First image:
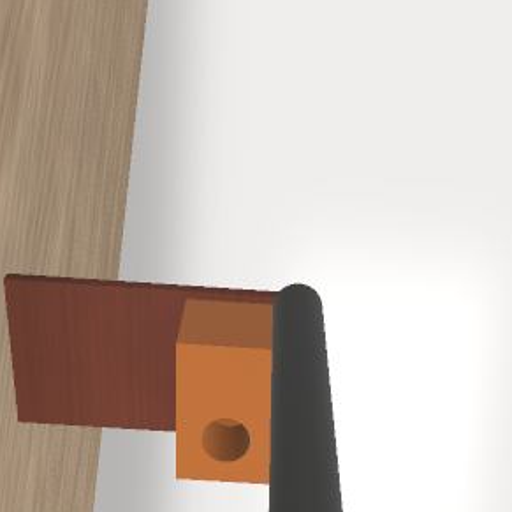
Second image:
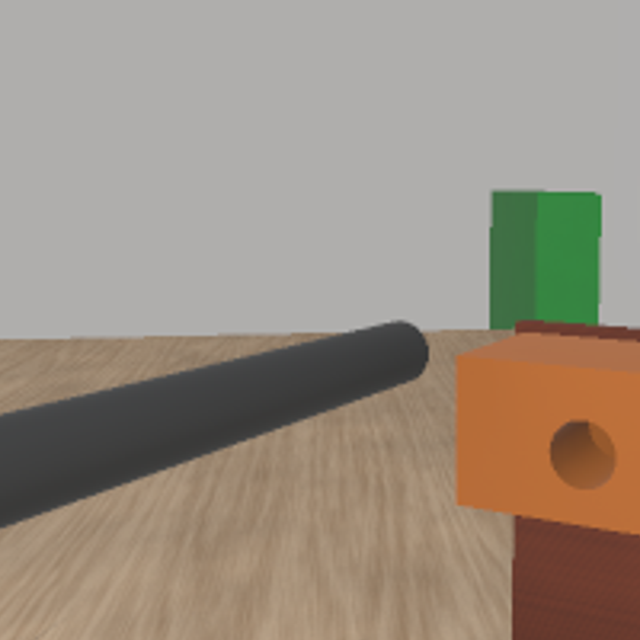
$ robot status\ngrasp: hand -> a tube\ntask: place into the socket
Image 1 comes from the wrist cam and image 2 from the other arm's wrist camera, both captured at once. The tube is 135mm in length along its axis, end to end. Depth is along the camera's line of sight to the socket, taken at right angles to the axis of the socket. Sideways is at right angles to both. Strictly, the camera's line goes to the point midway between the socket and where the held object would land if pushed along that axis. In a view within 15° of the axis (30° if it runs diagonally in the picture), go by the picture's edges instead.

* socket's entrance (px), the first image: x=225, y=440
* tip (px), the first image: x=297, y=308
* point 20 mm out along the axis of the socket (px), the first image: x=222, y=478
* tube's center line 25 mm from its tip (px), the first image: x=299, y=348
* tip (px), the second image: x=401, y=351
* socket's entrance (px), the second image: x=582, y=455
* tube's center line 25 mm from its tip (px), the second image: x=321, y=375
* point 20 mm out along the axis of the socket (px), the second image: x=538, y=488
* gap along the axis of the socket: 1 mm
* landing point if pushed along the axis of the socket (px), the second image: x=404, y=350
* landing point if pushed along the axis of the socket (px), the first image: x=297, y=306
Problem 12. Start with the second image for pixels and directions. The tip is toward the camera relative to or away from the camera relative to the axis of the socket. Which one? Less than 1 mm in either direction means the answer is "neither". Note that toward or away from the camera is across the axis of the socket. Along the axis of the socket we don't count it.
away
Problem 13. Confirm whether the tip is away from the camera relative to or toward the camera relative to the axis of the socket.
away
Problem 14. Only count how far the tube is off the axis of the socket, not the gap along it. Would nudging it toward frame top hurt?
Yes
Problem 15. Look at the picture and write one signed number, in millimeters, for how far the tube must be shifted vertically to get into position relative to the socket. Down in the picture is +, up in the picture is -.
+32 mm
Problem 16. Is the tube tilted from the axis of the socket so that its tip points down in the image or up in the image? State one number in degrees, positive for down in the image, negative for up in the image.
0
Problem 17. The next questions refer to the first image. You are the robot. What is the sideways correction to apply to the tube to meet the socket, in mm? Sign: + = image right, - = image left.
-17 mm
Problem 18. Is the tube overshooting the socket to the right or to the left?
right
